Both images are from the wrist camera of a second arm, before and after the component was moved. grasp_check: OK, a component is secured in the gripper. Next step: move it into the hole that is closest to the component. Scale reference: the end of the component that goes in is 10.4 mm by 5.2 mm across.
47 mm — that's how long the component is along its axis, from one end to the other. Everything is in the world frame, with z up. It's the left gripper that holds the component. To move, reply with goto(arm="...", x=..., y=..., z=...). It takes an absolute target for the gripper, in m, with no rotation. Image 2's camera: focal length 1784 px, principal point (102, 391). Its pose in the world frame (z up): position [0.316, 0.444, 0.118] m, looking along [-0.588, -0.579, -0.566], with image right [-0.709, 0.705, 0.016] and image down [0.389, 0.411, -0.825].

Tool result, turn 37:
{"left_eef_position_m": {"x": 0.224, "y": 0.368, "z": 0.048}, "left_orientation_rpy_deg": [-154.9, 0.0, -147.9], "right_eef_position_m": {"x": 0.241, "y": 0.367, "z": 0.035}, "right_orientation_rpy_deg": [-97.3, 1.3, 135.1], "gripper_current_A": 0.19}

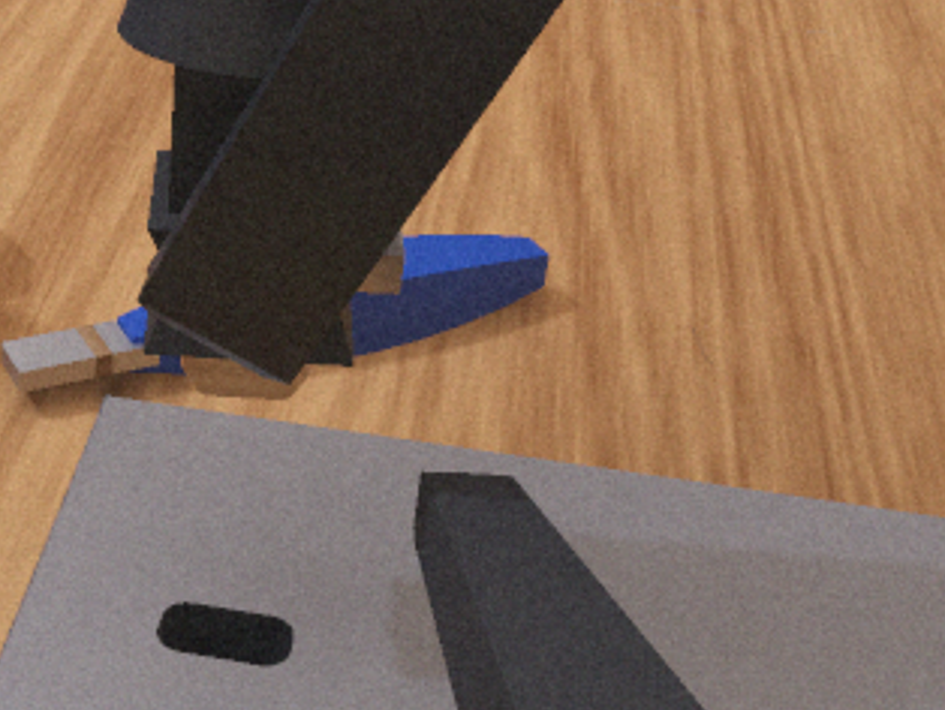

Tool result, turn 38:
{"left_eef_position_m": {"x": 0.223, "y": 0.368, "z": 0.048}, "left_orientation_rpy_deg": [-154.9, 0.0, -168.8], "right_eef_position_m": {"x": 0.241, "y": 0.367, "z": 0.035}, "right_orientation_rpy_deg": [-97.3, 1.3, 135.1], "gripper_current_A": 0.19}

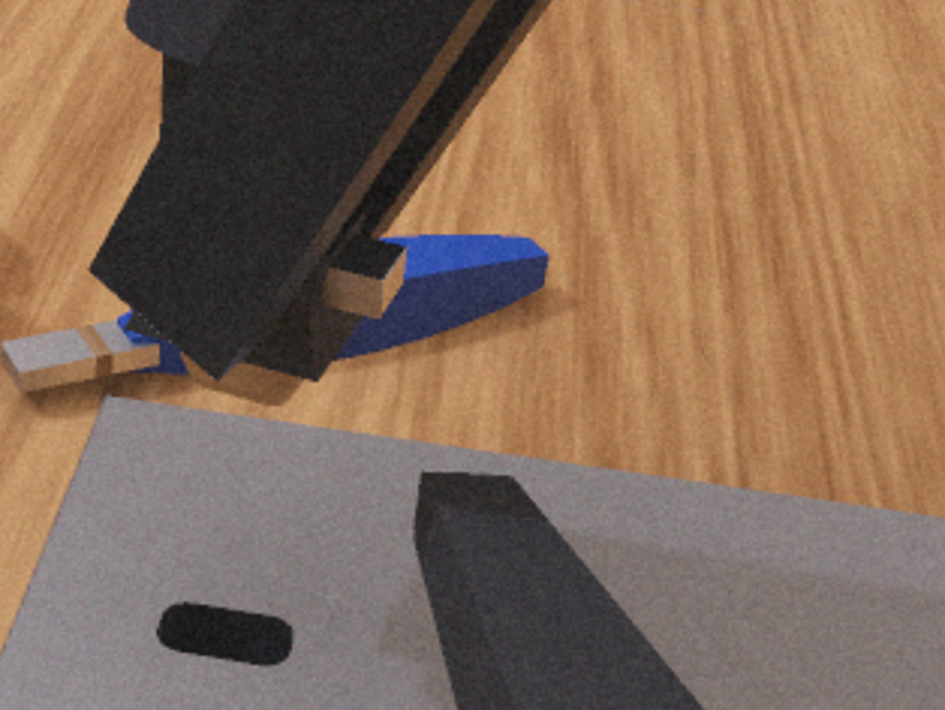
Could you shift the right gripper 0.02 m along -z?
goto(arm="right", x=0.241, y=0.367, z=0.015)
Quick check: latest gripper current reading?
0.19 A
